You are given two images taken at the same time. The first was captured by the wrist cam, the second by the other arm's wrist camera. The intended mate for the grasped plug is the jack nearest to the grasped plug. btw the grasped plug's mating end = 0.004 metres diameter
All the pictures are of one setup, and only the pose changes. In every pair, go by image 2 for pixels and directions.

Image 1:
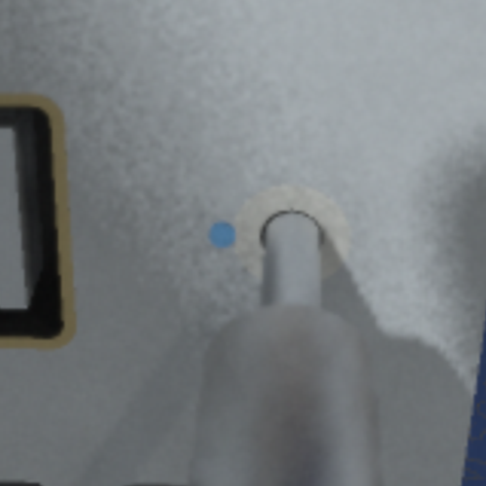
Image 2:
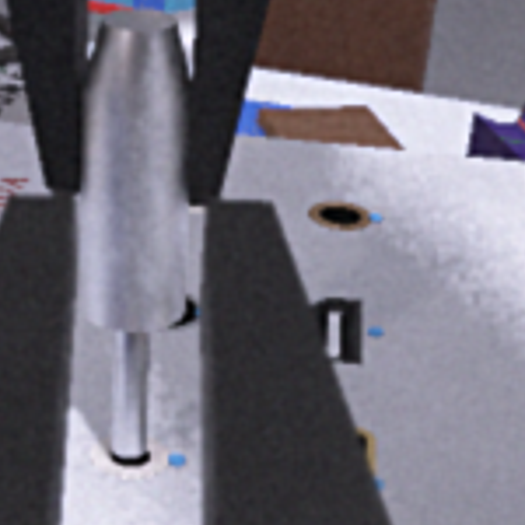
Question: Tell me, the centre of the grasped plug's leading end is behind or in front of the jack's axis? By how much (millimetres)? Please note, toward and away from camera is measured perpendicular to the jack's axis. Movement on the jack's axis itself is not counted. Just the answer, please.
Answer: 1.1 mm in front
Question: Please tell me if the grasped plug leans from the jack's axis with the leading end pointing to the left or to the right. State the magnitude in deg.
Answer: 2° right
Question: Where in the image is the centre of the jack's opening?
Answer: [130, 455]
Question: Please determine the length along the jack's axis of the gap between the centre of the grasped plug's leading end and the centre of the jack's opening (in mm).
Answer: 1.3

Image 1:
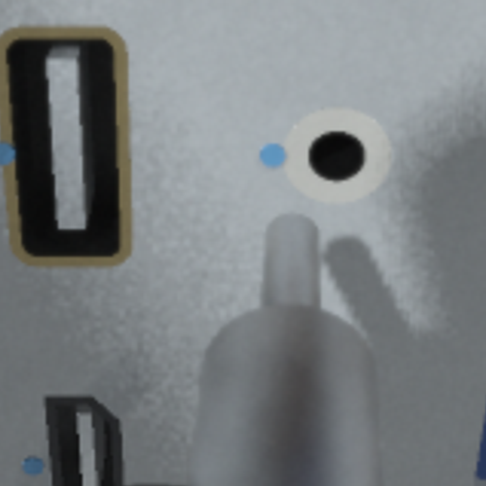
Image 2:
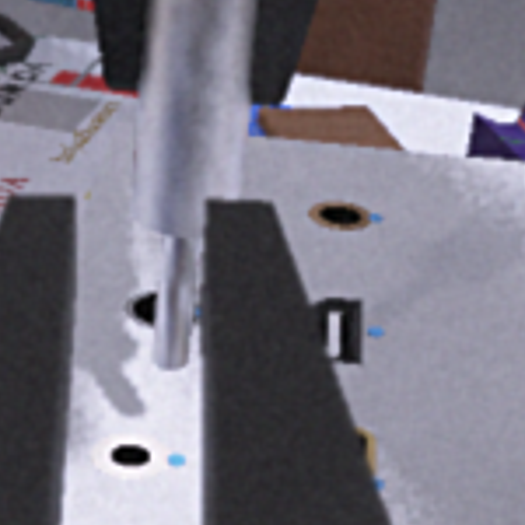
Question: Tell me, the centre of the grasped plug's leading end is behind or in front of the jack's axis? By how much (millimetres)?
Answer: 0.2 mm in front
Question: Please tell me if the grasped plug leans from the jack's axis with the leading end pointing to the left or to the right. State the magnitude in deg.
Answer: 1° left
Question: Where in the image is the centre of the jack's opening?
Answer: [130, 455]
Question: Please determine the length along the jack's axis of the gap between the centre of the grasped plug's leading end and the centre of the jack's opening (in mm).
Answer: 12.3

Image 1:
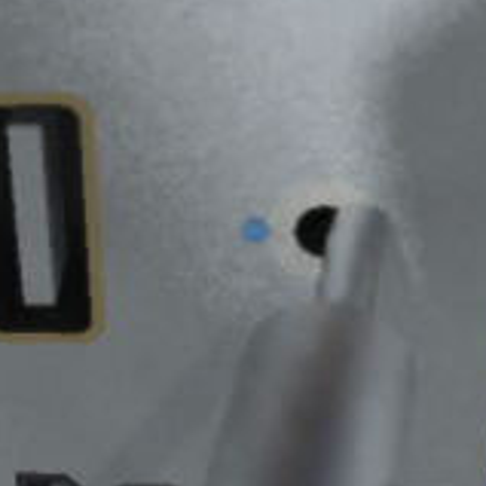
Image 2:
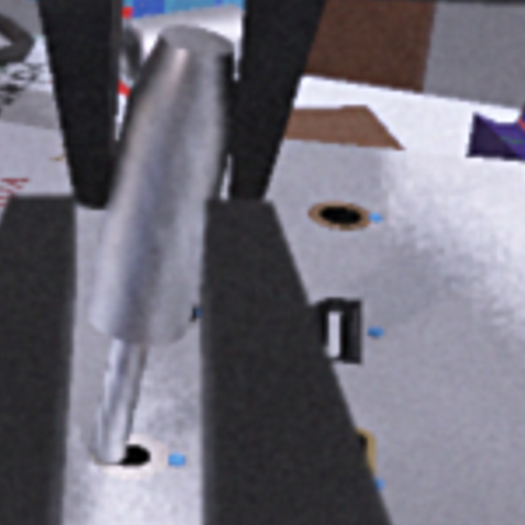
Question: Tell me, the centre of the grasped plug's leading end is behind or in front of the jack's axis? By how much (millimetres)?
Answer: 1.1 mm in front
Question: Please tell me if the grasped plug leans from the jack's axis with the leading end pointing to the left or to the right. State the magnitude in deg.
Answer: 8° left
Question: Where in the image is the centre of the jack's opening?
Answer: [130, 455]
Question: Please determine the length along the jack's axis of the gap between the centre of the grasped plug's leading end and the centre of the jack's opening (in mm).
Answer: 0.7

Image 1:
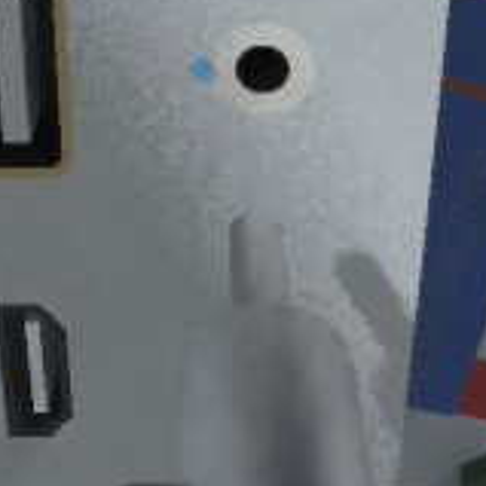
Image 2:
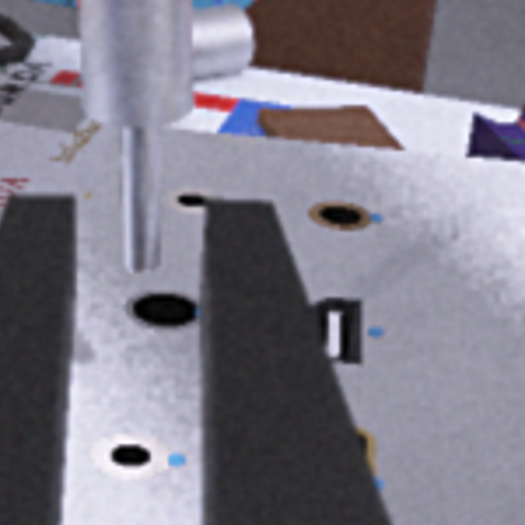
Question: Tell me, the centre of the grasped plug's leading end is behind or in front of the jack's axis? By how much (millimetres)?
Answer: 3.1 mm behind
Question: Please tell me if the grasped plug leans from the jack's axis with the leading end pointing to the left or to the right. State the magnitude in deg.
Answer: 4° right
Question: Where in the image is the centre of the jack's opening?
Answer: [130, 455]
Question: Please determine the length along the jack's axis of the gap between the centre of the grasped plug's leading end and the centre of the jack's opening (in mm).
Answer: 22.1

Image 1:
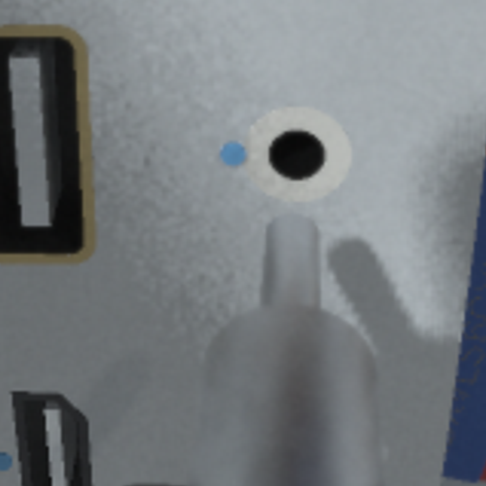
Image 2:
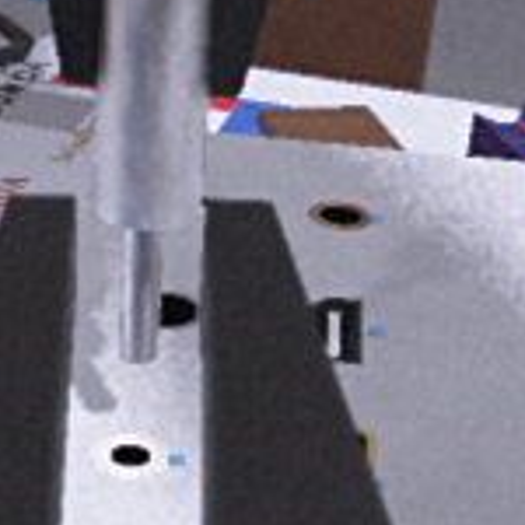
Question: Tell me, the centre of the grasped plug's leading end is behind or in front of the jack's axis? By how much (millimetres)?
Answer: 0.0 mm
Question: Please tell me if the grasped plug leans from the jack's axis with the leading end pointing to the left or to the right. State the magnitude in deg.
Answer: 0°
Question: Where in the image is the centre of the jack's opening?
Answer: [130, 455]
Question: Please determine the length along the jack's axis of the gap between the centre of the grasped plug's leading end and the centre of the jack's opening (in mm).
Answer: 12.7

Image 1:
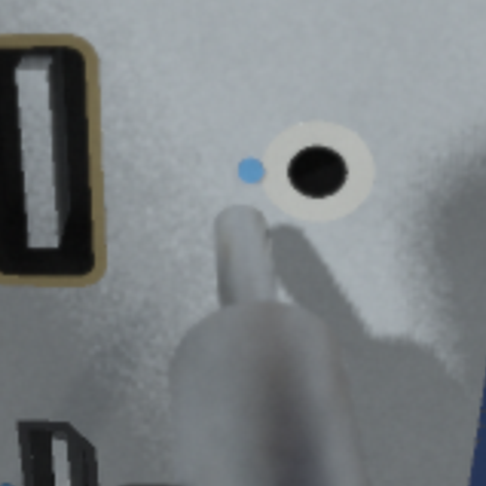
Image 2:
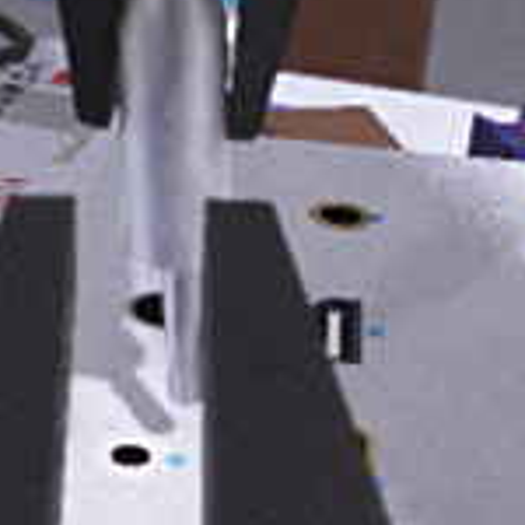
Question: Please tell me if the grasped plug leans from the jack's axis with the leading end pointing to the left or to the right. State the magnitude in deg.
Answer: 6° right
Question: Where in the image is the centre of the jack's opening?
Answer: [130, 455]
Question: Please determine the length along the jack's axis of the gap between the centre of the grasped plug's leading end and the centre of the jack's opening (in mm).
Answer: 7.7
